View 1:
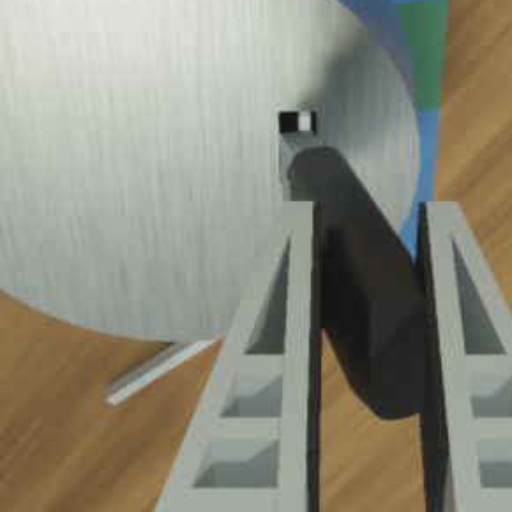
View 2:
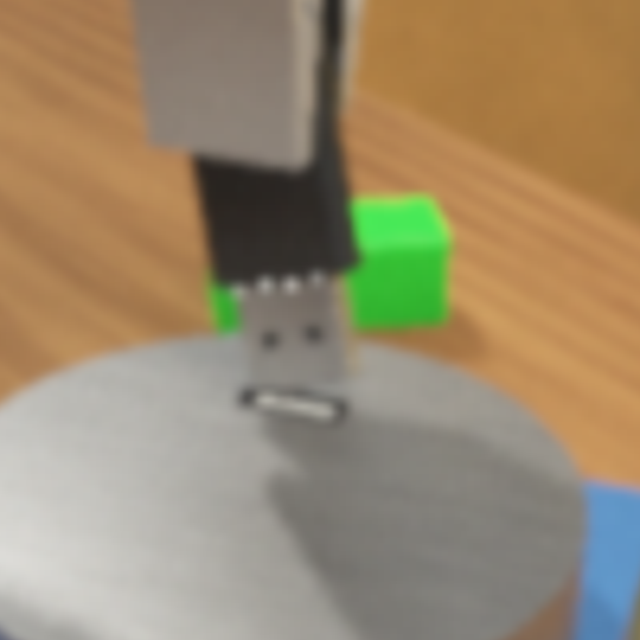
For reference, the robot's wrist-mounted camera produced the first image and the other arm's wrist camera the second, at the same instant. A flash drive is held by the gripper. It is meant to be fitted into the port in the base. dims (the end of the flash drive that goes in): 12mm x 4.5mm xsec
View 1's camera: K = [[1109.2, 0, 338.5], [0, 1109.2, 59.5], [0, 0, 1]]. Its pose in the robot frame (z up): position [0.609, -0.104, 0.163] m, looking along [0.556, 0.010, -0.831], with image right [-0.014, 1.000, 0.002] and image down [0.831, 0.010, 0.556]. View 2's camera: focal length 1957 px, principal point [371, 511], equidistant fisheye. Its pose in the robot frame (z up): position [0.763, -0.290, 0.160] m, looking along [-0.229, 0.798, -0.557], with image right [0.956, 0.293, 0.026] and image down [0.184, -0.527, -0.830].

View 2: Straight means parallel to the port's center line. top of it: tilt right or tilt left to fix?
right
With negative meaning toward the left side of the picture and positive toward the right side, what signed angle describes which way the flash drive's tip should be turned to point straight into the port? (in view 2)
-10°
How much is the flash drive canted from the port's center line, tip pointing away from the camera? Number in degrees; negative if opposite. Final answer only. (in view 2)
-19
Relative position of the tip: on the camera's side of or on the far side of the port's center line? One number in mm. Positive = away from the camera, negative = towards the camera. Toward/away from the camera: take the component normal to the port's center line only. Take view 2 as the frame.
-0.5
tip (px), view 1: [297, 173]
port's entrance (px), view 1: [297, 148]
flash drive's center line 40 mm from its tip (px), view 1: [384, 330]
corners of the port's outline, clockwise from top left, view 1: [278, 110], [316, 111], [316, 184], [279, 184]
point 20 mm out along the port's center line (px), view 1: [293, 253]
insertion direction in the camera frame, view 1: [0.00, -0.56, 0.83]
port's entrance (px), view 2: [293, 403]
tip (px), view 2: [307, 382]
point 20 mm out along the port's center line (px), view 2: [294, 245]
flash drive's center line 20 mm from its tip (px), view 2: [276, 208]
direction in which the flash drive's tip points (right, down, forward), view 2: [0.16, 0.95, 0.26]
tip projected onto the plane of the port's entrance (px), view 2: [306, 405]
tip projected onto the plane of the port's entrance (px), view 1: [297, 158]
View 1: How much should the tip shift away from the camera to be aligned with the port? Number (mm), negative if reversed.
-1.6
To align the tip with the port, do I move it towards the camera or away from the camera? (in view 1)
towards
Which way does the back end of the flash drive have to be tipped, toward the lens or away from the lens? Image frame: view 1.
Away from the lens
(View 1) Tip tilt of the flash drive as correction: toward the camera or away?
As correction, the tip should be tilted 17° toward the camera.
